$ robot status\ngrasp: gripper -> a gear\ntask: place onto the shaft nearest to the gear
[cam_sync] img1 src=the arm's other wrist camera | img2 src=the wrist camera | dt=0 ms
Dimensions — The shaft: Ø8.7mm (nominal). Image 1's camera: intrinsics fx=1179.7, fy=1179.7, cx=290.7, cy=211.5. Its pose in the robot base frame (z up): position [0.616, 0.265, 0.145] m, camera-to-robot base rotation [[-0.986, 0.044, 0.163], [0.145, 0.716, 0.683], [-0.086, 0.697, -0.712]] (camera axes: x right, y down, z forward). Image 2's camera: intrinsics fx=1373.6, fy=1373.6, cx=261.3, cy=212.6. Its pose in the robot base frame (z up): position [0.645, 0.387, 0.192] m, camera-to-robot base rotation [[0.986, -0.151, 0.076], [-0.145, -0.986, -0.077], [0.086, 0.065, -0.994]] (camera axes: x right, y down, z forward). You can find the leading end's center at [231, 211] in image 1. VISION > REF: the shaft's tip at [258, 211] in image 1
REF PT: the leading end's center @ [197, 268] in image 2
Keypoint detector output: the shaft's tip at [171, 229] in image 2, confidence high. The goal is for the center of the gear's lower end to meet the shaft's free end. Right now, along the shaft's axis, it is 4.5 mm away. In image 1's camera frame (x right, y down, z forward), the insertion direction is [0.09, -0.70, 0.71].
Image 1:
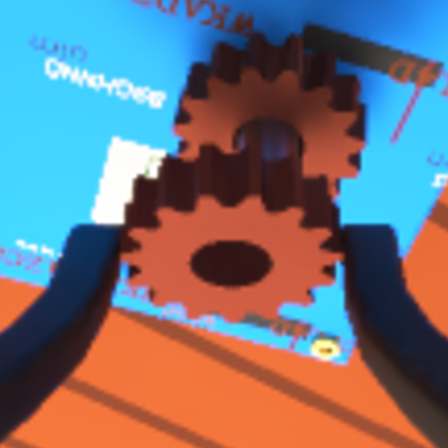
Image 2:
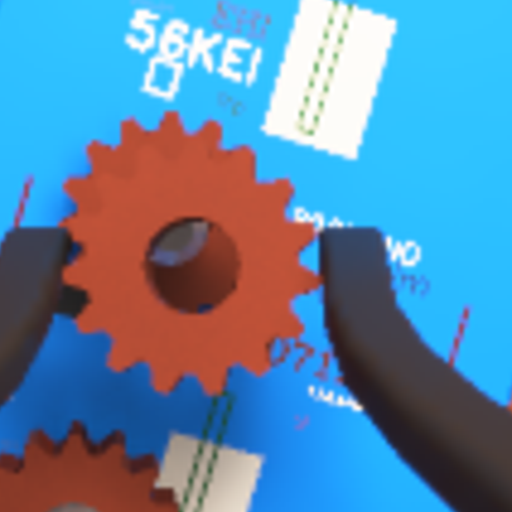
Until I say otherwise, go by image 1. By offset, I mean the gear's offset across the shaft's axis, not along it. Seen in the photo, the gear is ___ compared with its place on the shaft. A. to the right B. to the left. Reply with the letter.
B
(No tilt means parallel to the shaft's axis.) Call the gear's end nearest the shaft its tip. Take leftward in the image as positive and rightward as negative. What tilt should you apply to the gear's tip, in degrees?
-7°
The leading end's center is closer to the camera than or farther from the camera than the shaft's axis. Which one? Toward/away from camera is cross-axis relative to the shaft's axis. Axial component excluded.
closer
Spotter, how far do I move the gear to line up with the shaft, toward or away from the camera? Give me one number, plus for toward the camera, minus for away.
-4 mm
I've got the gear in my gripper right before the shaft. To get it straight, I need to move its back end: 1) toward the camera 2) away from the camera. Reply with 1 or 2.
1
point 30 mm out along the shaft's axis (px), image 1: [230, 389]
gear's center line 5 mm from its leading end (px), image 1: [231, 242]
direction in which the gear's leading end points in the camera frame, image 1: [-0.02, -0.79, 0.61]
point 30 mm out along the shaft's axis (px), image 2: [177, 253]
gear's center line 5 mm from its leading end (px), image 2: [194, 266]
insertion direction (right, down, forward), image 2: [-0.09, -0.06, 0.99]
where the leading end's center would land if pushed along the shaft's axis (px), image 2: [195, 264]
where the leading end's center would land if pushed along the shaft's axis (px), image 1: [236, 188]
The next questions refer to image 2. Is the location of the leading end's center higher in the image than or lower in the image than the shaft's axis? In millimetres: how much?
lower, 4 mm
